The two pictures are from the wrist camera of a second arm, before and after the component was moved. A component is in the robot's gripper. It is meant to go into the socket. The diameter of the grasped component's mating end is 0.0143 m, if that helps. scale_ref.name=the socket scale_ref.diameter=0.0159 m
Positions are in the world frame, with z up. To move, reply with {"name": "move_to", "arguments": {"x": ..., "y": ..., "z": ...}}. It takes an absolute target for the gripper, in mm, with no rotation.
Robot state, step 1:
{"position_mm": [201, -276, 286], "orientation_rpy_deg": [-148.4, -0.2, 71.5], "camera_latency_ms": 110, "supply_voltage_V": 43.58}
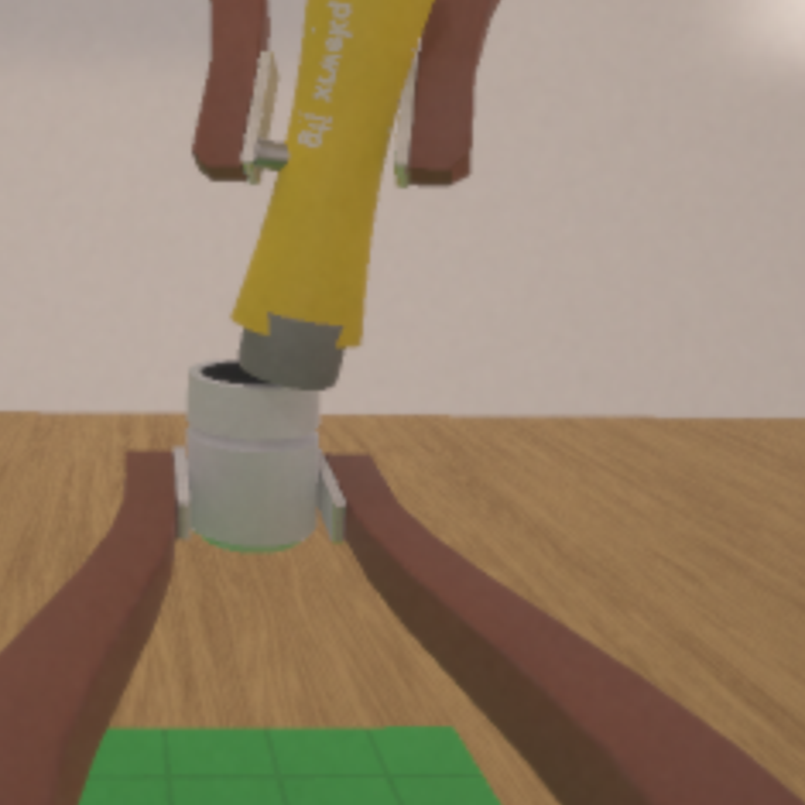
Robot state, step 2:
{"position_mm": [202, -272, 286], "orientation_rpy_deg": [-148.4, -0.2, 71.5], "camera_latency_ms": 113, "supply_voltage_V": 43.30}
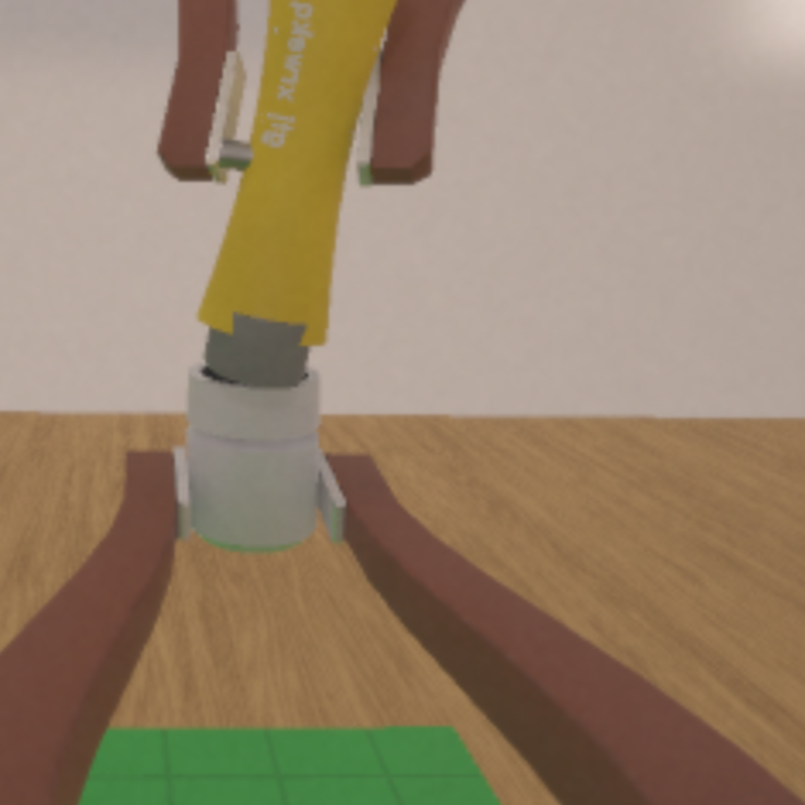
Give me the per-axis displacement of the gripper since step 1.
[1, 4, 0]
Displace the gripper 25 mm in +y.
{"name": "move_to", "arguments": {"x": 202, "y": -247, "z": 286}}
